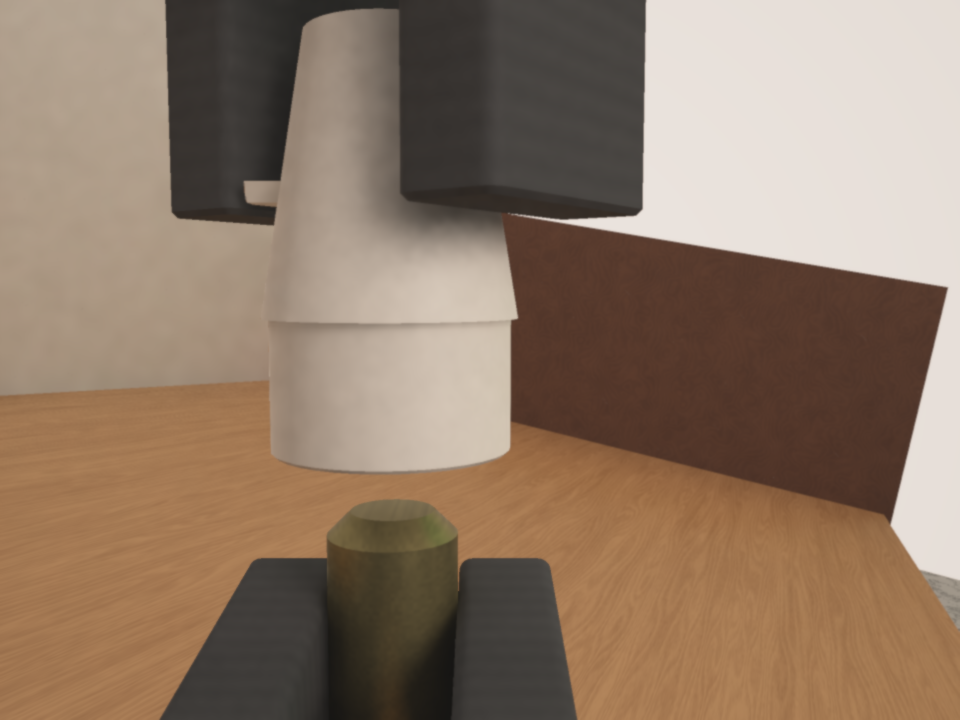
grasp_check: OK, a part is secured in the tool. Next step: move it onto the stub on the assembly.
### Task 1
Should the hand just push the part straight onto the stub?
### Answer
Yes. It's lined up and straight, so guide it straight on.
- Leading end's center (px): (392, 449)
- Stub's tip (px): (392, 509)
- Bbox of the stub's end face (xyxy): [350, 499, 434, 520]
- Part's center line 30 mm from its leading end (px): (389, 88)
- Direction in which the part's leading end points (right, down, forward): [0.00, 1.00, 0.08]
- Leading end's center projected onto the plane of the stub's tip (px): (392, 509)
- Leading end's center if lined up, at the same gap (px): (392, 449)
